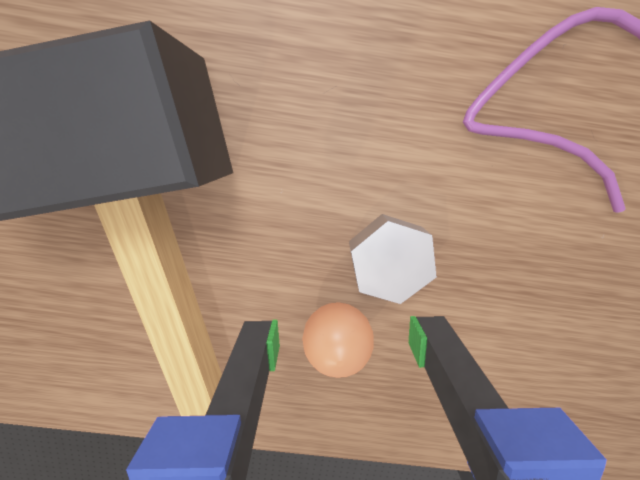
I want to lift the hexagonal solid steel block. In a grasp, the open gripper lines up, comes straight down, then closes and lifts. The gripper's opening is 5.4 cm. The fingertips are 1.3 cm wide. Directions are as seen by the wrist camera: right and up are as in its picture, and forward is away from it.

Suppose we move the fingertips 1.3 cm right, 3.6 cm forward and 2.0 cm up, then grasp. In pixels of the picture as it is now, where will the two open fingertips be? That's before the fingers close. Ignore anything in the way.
[311, 275] and [412, 272]

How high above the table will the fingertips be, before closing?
2.0 cm

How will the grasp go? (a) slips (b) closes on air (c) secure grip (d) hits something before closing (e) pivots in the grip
b
